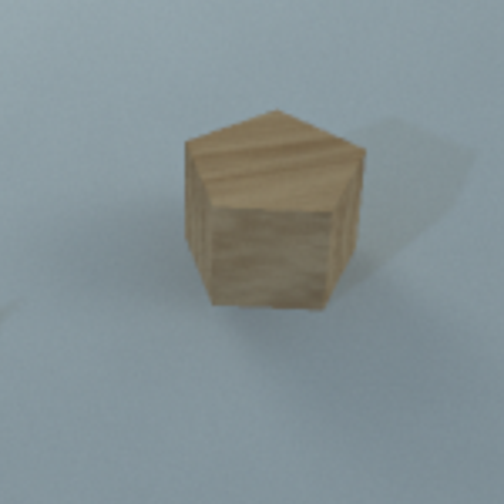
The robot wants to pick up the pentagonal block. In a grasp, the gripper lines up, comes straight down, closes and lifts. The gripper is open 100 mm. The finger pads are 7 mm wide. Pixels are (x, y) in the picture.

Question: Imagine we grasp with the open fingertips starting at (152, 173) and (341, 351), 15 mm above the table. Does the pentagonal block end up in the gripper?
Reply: Yes.
